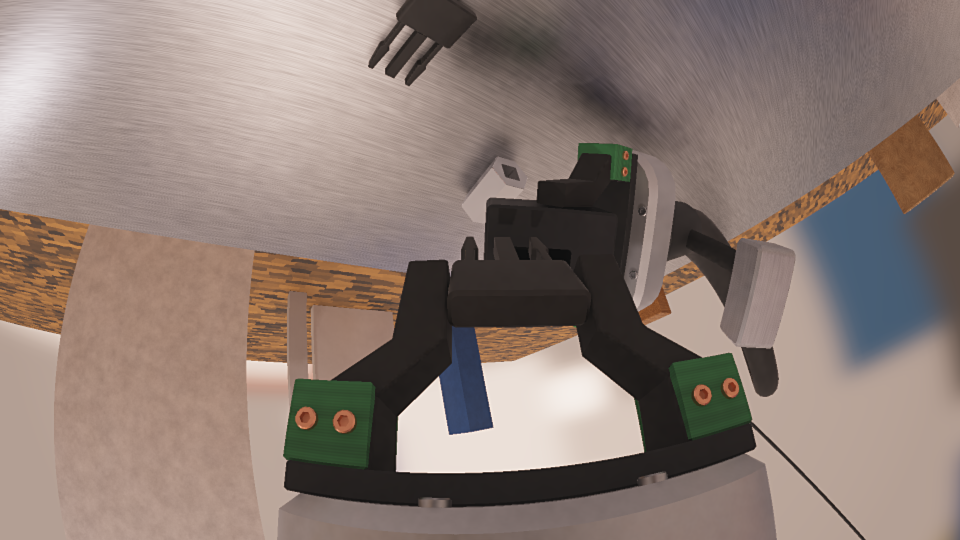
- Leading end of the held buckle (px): x=501, y=244
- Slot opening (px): x=534, y=257
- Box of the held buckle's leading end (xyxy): [465, 236, 537, 253]
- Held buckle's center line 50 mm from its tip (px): x=520, y=306
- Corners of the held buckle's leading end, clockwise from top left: x=465, y=236, x=537, y=236, x=536, y=253, x=465, y=253
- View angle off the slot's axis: 16 degrees
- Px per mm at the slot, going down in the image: 2.5
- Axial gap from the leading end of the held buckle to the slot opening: 10 mm
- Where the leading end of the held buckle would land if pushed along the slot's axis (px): x=500, y=239
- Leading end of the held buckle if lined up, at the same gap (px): x=538, y=263
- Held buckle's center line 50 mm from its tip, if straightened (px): x=511, y=292
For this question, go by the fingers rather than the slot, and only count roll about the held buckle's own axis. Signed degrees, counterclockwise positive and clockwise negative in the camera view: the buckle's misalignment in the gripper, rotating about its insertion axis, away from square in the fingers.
-2°
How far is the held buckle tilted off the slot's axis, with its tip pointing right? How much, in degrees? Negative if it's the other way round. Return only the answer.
-2
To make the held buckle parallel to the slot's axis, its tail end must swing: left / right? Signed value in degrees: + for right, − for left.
-2
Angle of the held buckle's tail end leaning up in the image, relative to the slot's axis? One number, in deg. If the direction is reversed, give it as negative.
-4
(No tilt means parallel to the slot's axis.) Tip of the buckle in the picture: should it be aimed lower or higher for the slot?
lower
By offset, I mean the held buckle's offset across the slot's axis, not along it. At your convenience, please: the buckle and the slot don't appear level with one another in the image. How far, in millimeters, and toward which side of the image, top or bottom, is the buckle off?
Toward the top, 7 mm
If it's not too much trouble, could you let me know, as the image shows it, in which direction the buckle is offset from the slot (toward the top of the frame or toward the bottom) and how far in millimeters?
Toward the top of the frame, 7 mm
